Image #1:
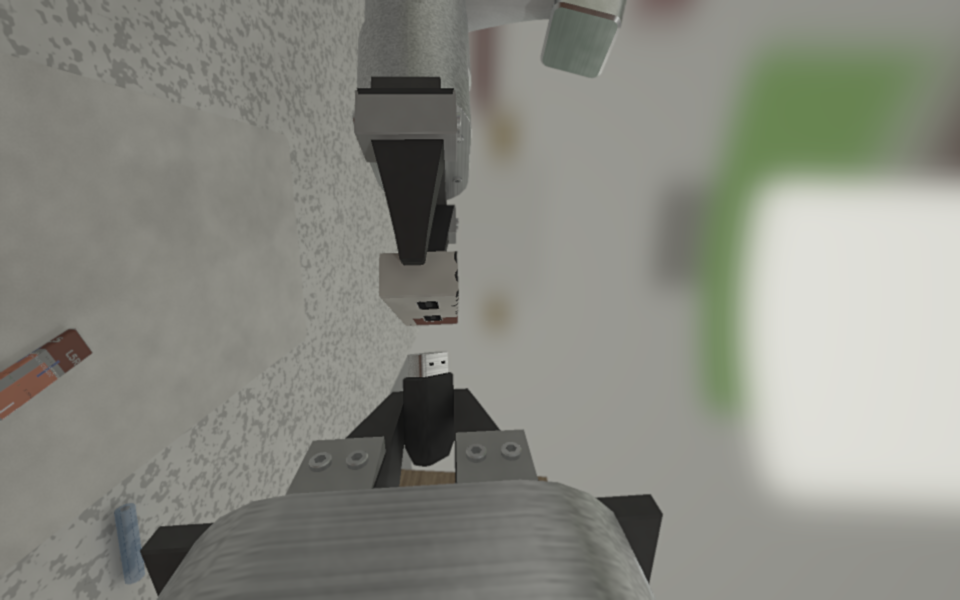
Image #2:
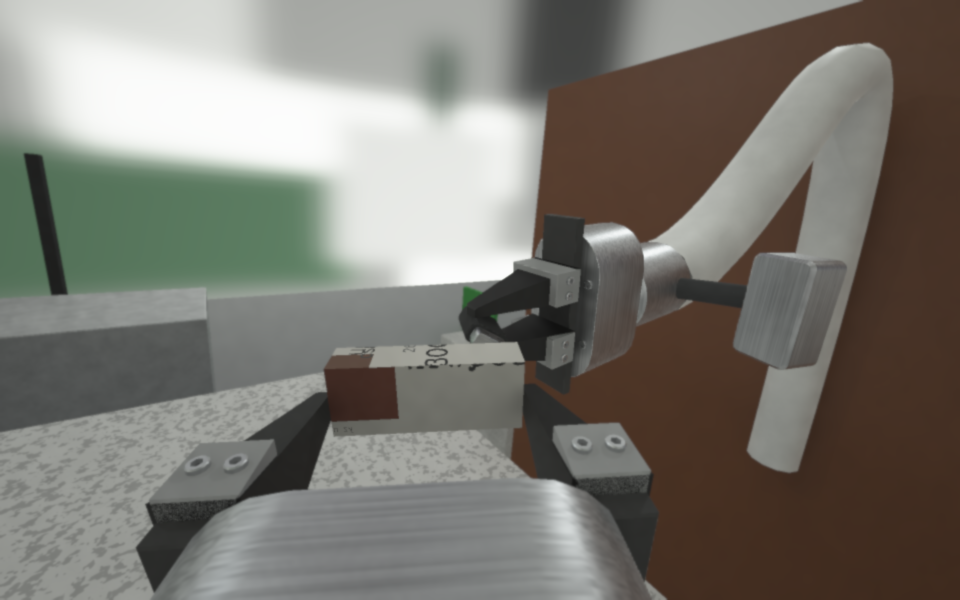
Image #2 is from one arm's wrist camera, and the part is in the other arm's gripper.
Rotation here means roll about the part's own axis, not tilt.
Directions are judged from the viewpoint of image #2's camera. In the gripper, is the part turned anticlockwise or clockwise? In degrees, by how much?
Clockwise, 32°
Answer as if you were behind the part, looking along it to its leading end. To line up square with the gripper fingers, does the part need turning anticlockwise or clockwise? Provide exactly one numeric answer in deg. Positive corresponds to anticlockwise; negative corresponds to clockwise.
-32
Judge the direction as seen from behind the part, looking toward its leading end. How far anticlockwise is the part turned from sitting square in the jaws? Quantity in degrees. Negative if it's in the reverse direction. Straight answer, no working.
+32
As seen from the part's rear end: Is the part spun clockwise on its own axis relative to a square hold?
No
